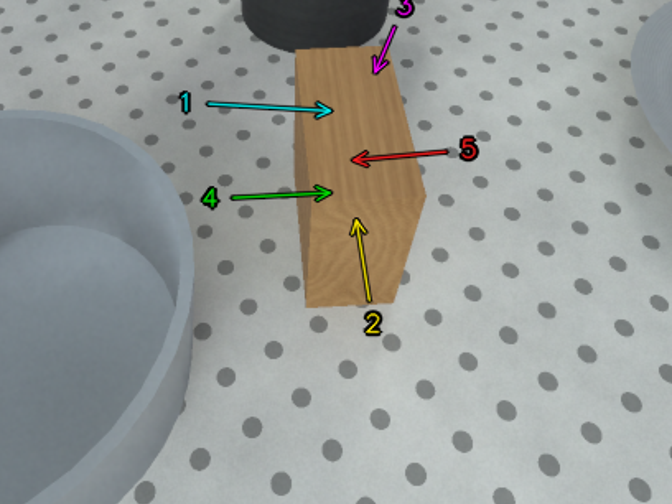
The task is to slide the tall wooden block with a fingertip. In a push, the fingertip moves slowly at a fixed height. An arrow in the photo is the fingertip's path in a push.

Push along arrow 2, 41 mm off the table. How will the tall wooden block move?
It slides along with almost no turn.
